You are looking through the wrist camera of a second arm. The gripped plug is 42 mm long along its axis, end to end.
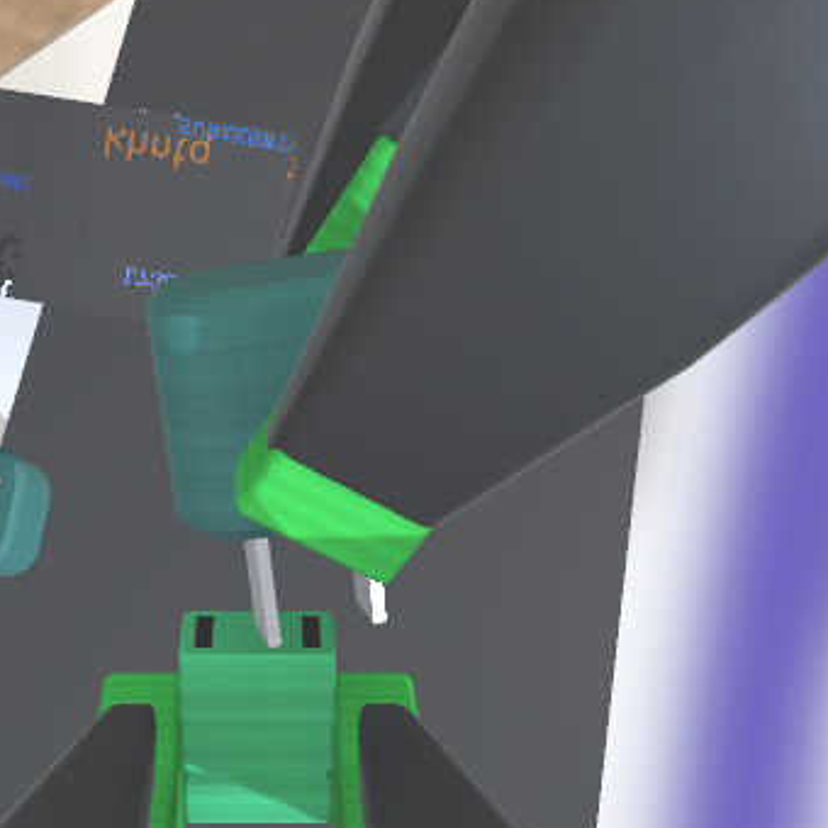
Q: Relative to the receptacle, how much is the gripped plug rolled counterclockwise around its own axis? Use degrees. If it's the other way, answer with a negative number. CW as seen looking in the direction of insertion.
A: 15
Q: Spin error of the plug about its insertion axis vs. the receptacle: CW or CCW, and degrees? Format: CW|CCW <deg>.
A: CCW 15
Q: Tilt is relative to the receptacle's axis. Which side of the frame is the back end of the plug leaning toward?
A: Left
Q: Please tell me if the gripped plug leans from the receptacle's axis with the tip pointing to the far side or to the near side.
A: Near side
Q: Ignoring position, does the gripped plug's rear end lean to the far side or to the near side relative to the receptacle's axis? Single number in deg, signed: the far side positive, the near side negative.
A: 5
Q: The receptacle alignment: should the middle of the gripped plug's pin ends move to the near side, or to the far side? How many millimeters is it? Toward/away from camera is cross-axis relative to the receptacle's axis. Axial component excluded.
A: Far side, 0.1 mm
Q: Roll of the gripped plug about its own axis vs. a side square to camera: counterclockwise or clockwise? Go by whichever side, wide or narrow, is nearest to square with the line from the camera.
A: Counterclockwise
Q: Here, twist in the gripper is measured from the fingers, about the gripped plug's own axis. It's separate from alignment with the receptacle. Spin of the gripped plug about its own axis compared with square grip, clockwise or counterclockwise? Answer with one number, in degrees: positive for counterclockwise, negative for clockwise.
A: 15
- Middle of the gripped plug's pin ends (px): [320, 625]
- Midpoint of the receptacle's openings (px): [257, 632]
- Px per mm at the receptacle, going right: 8.4
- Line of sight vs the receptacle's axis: 58°
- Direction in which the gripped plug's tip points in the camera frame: [0.12, 0.94, 0.33]
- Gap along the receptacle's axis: 1.0 mm
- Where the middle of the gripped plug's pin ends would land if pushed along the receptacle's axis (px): [320, 633]
